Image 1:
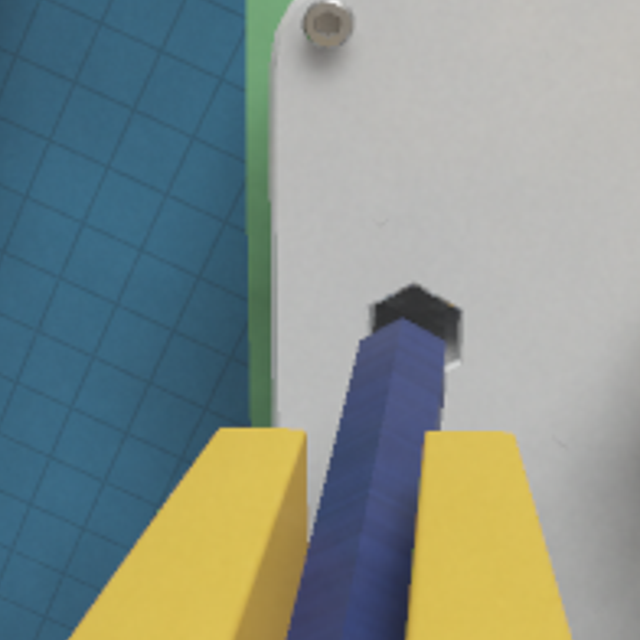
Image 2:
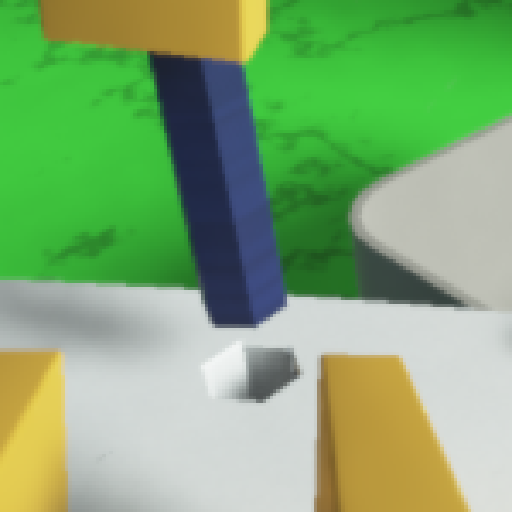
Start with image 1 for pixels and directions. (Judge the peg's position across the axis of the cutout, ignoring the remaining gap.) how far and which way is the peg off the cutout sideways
0.6 mm left
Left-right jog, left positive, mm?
-0.6 mm
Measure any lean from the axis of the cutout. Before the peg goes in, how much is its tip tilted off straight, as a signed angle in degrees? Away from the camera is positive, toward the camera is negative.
-2°
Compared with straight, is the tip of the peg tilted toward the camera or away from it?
The tip is tilted 2° toward the camera.
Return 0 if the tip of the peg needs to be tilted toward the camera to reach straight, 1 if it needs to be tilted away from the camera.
1
